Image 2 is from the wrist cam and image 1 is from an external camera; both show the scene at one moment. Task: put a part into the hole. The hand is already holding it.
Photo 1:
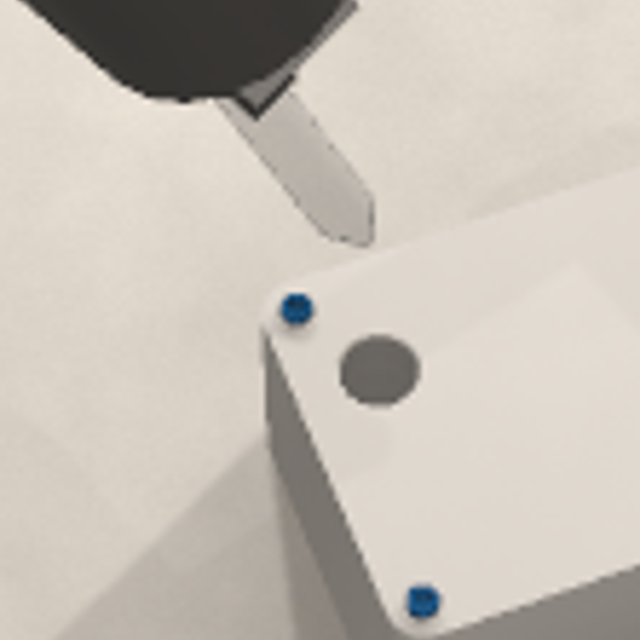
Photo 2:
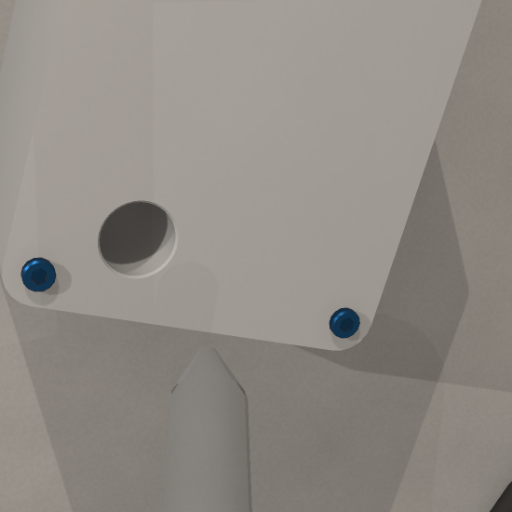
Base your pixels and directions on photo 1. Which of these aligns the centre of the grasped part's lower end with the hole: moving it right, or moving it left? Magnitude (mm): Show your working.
Tip at (368, 241), hole at (378, 370)
Gap along the axis ≈ 38.6 mm
Pushed straight in, it lands at (369, 374)
Its miss has a component of 9.0 px left
Scale that way ≈ 6.61 px/mm
Offset = 9.0 / 6.61 = 1.4 mm
So: 1.4 mm right

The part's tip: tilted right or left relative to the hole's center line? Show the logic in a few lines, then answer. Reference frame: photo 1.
Tip at (368, 241)
30 mm back along its center line: (280, 130)
If it were straight, that would be at (366, 128)
The difference has a component of 86.1 px left
At about 7.2 px/mm, that's 86.1 / 7.2 = 12.0 mm
Its back end leans asin(12.0 / 30) = 24° that way, so its tip points right
So: right

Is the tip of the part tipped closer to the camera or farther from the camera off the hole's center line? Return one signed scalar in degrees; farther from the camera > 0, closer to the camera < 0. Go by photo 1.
-3

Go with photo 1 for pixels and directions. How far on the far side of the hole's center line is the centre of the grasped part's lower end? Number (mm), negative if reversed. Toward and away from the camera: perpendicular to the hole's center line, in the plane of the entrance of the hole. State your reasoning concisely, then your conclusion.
Photo 1: tip at (368, 241), hole at (378, 370)
Photo 2: tip at (207, 353), hole at (138, 240)
Let g be the gap along the axis, d the offset away from photo 1's camera, and s the offset to the right in photo 1
s ≈ -1.4 mm
In photo 1 it looks 18.6 mm out along the axis: 0.5 g + 0.87 d = 18.6
In photo 2 it looks 16.5 mm out along the axis: 0.4 g - 0.85 d - 0.35 s = 16.5
Solving: g = 38.5 mm, d = -0.7 mm
So: -0.7
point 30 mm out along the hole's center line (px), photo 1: (377, 268)
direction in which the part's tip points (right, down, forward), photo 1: [0.39, 0.54, 0.74]
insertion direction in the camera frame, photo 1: [-0.01, 0.56, 0.83]
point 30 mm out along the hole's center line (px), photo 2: (191, 315)
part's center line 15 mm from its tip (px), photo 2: (207, 442)
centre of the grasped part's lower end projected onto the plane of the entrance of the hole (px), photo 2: (136, 249)
